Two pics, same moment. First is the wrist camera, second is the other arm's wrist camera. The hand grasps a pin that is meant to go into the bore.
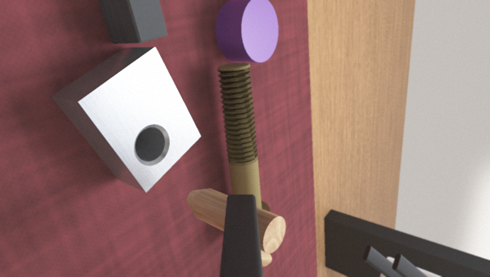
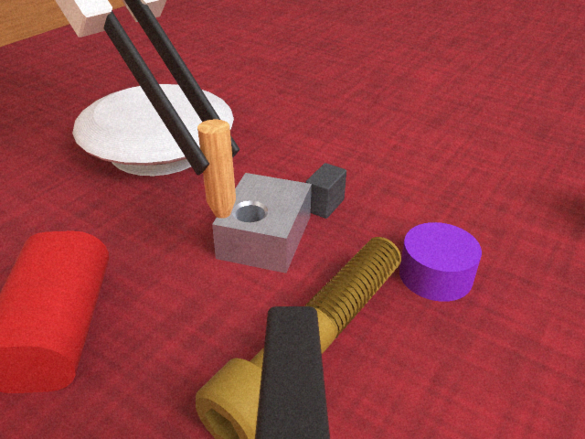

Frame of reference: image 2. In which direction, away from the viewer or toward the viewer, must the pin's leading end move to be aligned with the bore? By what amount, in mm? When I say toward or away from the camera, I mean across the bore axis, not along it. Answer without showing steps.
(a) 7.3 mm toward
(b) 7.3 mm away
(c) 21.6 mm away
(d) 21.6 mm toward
c
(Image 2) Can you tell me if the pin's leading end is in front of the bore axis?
Yes
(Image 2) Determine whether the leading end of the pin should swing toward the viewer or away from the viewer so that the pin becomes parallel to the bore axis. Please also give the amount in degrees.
Away, 2°
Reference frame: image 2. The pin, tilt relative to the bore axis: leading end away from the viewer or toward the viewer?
Toward
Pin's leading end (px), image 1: x=193, y=198
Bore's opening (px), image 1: x=152, y=145
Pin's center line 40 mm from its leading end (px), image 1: x=262, y=229
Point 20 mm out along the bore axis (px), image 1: x=182, y=153
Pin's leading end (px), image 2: x=222, y=213
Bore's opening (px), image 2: x=250, y=211
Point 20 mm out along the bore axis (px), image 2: x=248, y=179
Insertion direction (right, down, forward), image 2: [-0.01, 0.79, 0.61]
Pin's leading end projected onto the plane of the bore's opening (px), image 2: x=224, y=239
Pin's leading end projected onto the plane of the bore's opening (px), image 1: x=170, y=189
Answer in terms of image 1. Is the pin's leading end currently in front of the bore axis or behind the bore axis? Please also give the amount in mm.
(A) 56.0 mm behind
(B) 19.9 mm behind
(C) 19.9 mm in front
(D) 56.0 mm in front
B
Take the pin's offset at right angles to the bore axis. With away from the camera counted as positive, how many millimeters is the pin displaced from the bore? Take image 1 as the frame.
19.9 mm
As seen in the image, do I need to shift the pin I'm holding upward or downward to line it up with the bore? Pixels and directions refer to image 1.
upward
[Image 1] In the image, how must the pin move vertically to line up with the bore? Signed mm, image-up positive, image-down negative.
+16.1 mm
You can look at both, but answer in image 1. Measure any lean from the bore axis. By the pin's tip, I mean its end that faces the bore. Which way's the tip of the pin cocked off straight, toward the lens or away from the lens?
Away
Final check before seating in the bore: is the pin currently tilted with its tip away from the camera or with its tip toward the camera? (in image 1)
It is tilted with its tip 2° away from the camera.
